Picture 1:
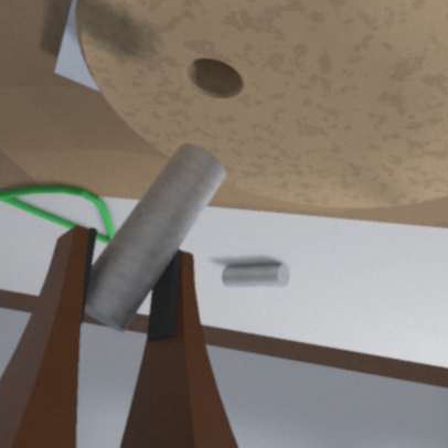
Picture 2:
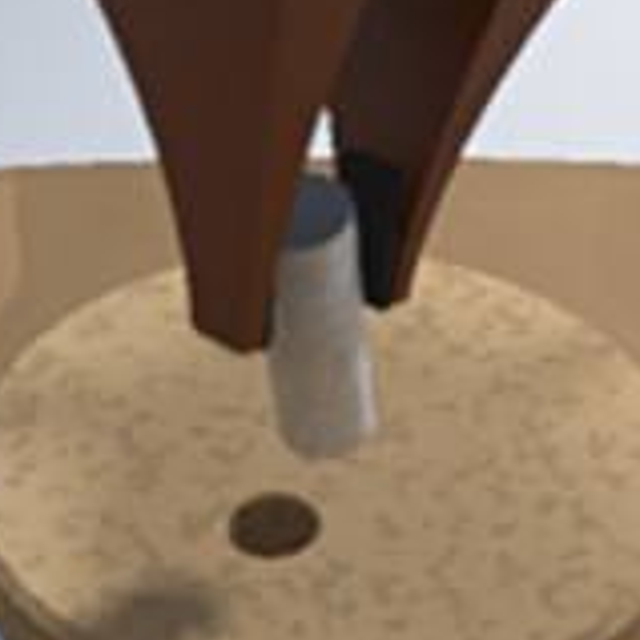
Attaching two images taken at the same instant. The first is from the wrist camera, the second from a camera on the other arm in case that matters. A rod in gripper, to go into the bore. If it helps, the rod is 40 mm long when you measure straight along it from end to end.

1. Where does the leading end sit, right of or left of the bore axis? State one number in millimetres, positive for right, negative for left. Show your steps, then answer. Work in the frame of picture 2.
Leading end at (324, 421), bore at (271, 524)
Gap along the axis ≈ 18.1 mm
Pushed straight in, it lands at (322, 525)
Its miss has a component of 51.4 px right
Scale that way ≈ 7.2 px/mm
Offset = 51.4 / 7.2 = 7.1 mm
=> 7.1
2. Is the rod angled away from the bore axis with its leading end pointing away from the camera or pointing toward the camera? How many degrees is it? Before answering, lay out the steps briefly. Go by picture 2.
If it were straight, the rod would be seen about 53° from end-on
It's seen about 36° from end-on
Its back end leans 53 - 36 = 17° toward the camera, so its leading end points away from the camera
=> 17° away
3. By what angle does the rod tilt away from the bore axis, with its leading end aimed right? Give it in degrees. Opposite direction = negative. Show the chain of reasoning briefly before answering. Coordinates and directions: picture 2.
Leading end at (324, 421)
30 mm back along its center line: (304, 268)
If it were straight, that would be at (329, 221)
The difference has a component of 25.1 px left
At about 8.62 px/mm, that's 25.1 / 8.62 = 2.9 mm
Its back end leans asin(2.9 / 30) = 6° that way, so its leading end points right
=> 6
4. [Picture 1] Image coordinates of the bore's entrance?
(213, 79)
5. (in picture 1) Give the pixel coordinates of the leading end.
(202, 162)
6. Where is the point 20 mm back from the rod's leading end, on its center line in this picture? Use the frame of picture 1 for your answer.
(152, 233)
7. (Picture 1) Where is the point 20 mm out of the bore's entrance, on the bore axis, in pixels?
(192, 152)
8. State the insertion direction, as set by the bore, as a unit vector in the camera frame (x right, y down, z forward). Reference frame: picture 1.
[0.18, -0.87, 0.45]
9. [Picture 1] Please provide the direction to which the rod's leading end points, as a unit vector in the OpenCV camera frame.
[0.46, -0.76, 0.46]
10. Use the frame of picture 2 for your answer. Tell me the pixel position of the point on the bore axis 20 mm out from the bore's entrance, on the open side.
(269, 408)
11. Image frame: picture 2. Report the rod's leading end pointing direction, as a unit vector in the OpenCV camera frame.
[0.08, 0.44, 0.90]
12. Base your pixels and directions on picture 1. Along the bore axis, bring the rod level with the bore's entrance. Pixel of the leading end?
(219, 98)
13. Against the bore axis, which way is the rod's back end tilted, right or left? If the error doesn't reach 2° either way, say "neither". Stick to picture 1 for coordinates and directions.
Left
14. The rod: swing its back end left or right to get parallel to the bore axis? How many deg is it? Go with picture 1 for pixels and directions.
17° right
